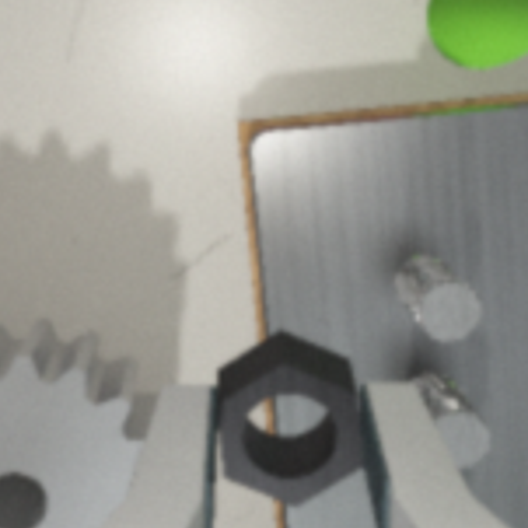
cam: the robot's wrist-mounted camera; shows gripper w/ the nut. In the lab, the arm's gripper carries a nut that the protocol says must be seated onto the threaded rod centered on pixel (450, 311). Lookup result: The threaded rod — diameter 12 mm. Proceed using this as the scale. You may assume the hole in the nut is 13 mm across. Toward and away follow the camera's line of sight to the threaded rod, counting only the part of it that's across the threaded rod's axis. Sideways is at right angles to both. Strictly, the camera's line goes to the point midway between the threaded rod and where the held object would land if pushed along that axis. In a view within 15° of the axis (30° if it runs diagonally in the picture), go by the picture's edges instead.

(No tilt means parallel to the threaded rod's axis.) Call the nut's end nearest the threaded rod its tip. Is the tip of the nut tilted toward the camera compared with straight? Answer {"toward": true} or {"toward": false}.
{"toward": true}
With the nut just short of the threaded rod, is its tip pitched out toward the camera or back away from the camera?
Out toward the camera
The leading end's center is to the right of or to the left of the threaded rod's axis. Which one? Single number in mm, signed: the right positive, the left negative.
-30
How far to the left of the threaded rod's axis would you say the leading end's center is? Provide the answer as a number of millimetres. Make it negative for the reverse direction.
30
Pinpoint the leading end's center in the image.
(286, 396)
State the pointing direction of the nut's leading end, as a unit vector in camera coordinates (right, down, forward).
[0.01, -0.25, 0.97]
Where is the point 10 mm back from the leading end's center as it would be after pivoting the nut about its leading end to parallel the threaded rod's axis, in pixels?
(293, 426)
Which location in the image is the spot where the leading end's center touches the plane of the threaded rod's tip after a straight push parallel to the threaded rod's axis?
(268, 326)
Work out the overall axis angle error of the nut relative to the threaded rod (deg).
9.1
